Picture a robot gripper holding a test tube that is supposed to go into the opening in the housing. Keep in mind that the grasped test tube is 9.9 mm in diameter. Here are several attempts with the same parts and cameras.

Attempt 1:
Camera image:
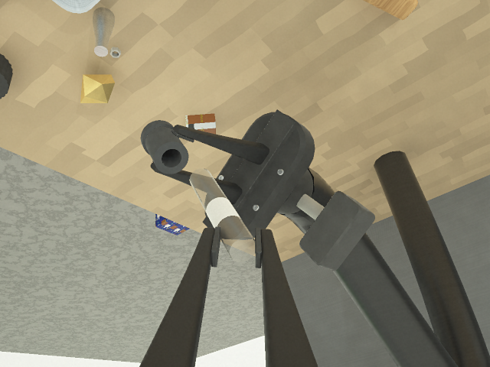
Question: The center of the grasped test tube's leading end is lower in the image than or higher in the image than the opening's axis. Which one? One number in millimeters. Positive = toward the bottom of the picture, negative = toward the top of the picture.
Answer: -12.8
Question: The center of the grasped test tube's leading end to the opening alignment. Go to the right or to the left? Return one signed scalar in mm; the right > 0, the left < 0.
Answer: -1.2
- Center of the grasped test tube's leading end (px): (200, 177)
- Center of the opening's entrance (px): (171, 158)
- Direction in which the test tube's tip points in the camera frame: [-0.35, -0.45, 0.82]

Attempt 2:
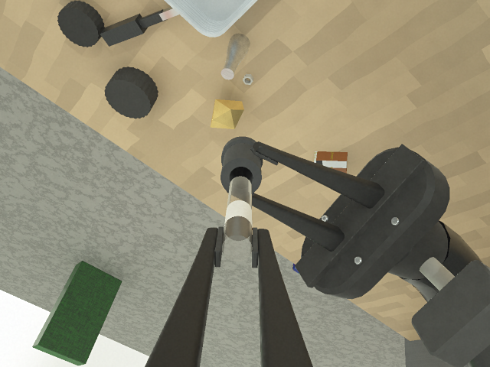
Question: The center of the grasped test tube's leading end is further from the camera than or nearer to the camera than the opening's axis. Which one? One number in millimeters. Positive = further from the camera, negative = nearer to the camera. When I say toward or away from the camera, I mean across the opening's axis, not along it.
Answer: 0.0
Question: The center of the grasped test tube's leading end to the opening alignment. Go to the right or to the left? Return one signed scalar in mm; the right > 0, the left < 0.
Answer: 0.0
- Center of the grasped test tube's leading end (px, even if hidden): (240, 185)
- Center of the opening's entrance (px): (241, 177)
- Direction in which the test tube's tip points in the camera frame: [0.01, -0.37, 0.93]

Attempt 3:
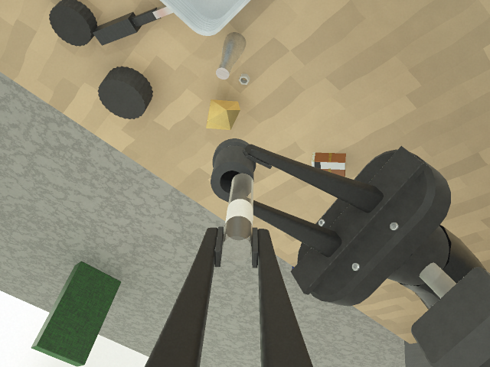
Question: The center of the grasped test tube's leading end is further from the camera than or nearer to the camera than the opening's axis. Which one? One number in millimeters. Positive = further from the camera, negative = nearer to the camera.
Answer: -0.6
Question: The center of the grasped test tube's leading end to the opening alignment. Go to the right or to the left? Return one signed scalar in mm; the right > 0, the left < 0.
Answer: -4.7
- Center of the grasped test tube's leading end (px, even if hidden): (242, 182)
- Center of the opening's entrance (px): (232, 182)
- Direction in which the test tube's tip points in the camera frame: [0.03, -0.40, 0.92]

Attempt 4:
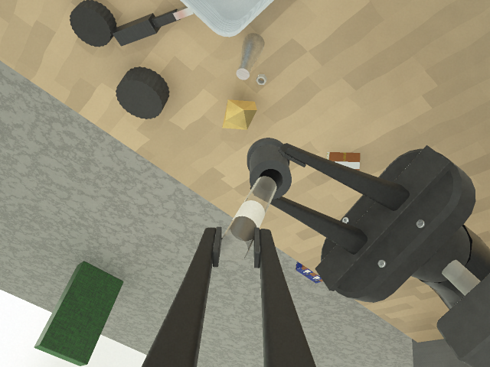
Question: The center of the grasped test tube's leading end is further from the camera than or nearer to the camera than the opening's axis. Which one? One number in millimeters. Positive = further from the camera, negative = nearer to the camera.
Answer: -0.4
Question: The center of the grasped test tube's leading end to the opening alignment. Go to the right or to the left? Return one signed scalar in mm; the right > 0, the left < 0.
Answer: 2.3
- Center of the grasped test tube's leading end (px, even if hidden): (266, 185)
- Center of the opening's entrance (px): (270, 180)
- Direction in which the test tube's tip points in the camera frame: [0.24, -0.37, 0.90]

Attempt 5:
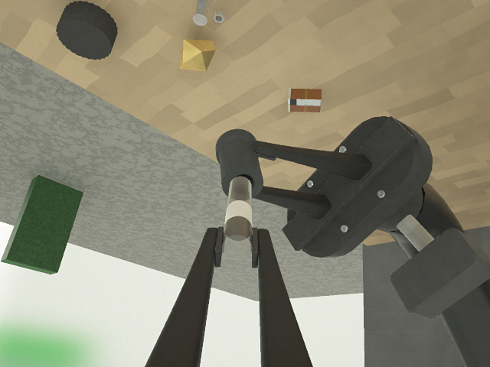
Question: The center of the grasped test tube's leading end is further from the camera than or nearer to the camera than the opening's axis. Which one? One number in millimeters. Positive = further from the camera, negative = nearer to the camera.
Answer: -3.3
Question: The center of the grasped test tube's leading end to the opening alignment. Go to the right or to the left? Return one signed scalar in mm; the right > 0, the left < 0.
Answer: 1.1
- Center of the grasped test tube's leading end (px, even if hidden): (240, 185)
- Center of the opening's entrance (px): (242, 184)
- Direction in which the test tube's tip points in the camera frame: [0.01, -0.37, 0.93]

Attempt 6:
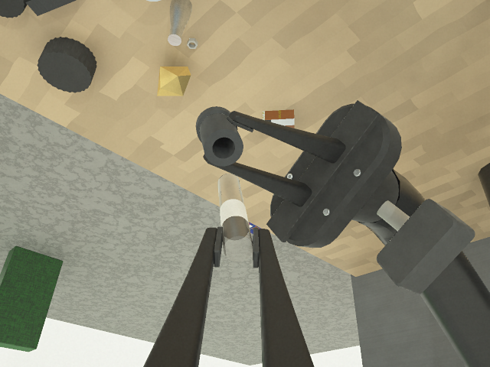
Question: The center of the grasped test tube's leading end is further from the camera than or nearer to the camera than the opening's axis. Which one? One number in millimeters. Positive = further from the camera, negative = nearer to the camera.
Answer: 7.0
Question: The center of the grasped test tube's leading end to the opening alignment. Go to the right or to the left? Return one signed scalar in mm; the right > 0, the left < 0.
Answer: 3.0
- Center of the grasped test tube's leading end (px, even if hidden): (228, 182)
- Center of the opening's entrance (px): (223, 148)
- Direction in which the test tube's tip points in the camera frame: [-0.10, -0.40, 0.91]

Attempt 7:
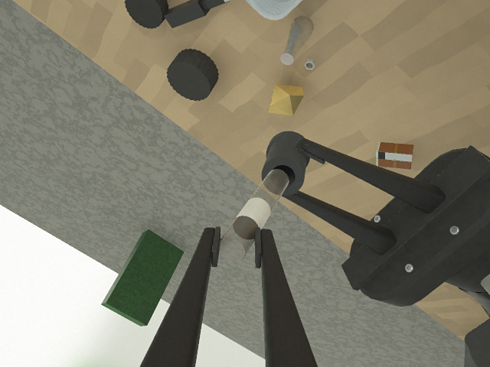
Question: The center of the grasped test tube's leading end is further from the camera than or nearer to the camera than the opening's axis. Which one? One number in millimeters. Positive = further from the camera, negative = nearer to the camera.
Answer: -1.3
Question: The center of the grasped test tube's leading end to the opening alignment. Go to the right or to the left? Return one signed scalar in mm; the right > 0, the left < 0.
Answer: 1.6
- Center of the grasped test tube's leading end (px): (278, 178)
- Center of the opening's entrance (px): (282, 176)
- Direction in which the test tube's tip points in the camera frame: [0.35, -0.44, 0.83]
